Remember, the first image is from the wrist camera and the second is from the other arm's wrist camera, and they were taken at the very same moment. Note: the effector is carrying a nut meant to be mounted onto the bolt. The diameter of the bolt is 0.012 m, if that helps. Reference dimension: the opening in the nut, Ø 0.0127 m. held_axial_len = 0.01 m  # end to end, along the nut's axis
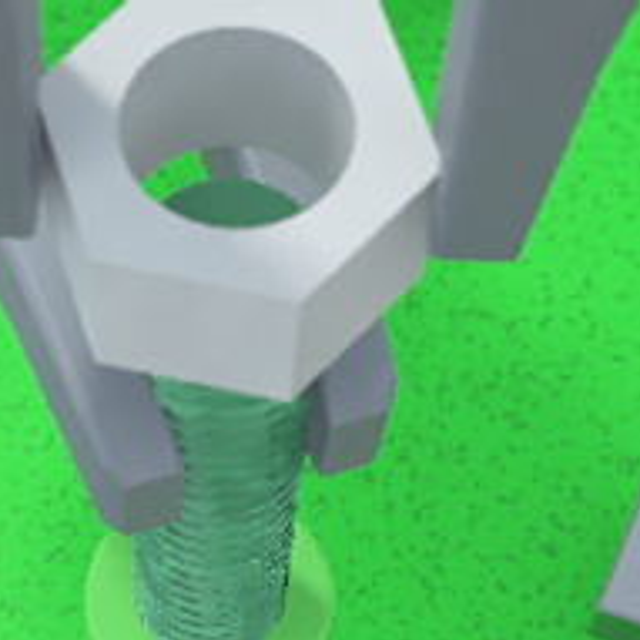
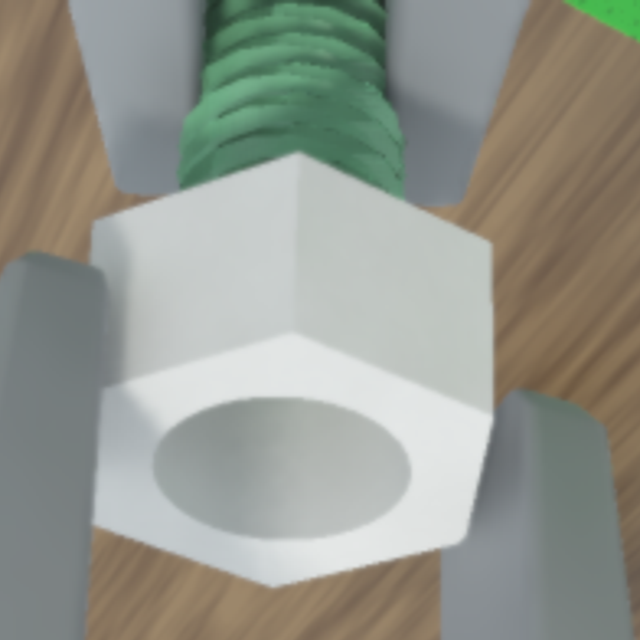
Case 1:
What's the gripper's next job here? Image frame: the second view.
It's lined up and straight, so slide it straight on.

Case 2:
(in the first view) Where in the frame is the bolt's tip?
(229,259)

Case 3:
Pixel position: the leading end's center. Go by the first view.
(230,240)

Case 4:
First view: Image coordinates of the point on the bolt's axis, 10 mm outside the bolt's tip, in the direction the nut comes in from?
(235,150)

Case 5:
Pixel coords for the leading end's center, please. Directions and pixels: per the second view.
(287,299)

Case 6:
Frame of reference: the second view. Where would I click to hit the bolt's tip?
(288,268)

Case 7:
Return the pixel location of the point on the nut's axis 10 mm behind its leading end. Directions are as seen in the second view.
(281,469)

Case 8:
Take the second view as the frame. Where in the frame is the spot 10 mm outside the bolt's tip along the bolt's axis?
(283,435)

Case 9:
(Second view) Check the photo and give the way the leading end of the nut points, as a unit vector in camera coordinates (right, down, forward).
[0.03, -0.93, 0.38]

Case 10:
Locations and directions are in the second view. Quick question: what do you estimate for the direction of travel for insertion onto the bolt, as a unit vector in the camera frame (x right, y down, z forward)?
[0.03, -0.92, 0.38]

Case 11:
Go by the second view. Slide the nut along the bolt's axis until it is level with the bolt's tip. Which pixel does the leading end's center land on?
(288,268)

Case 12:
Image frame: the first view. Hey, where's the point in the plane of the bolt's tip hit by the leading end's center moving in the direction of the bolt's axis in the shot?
(229,259)

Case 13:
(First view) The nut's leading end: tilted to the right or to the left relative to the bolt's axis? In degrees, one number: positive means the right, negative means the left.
0
